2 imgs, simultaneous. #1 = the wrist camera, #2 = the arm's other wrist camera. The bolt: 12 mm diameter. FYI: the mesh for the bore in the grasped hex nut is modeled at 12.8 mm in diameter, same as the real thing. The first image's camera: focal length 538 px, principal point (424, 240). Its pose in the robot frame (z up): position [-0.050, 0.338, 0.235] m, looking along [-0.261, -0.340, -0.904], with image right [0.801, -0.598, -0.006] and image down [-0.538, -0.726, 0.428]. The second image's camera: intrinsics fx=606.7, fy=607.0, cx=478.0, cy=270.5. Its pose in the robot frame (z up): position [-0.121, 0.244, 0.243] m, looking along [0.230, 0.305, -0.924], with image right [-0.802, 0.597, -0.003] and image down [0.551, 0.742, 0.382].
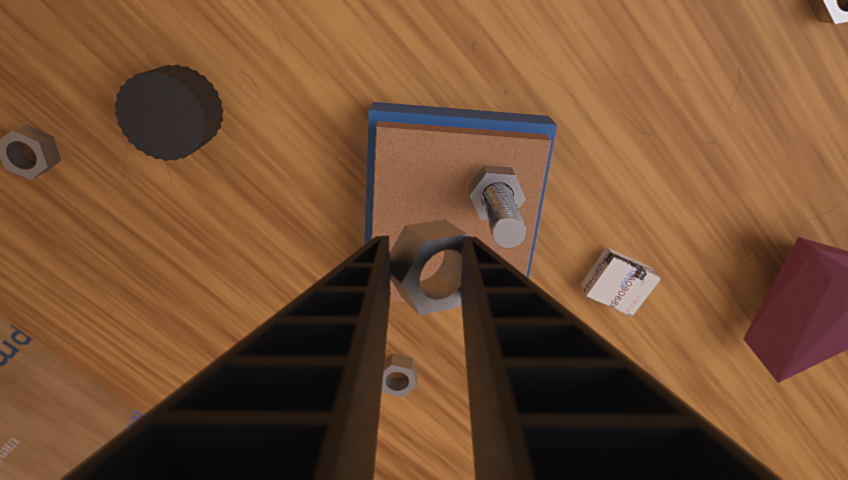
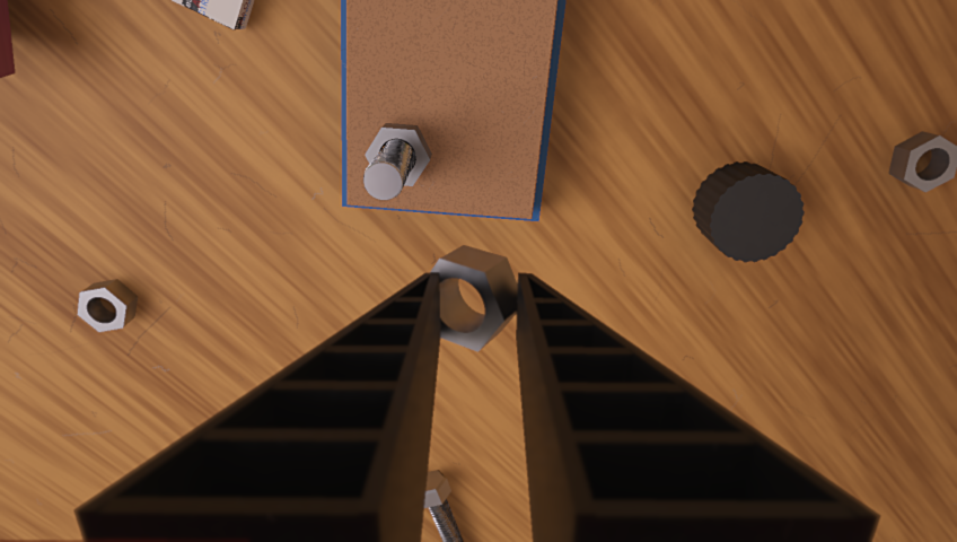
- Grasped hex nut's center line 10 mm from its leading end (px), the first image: (443, 274)
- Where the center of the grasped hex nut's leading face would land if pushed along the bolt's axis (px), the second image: (482, 227)

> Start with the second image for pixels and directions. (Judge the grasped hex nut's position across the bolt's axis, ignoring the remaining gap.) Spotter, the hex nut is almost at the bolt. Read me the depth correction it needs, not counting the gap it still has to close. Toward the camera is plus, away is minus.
+5.7 mm

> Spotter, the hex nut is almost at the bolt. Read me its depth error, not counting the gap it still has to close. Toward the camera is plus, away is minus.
-5.7 mm
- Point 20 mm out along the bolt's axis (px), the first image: (518, 261)

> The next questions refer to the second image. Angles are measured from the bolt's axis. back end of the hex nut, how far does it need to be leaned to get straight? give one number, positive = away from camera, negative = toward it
-9°

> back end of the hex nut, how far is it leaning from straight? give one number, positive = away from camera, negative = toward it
+9°
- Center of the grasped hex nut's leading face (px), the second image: (482, 289)
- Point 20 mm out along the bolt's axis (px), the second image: (371, 200)
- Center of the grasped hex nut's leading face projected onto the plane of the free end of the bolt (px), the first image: (423, 194)
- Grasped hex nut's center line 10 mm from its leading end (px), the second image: (459, 305)
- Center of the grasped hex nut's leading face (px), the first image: (422, 257)
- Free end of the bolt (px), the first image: (509, 233)
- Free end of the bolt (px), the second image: (382, 181)

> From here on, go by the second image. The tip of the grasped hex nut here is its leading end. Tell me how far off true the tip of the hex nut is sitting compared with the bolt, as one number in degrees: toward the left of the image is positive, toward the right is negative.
-29°

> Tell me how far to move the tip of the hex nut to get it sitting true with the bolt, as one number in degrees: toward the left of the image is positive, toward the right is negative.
29°
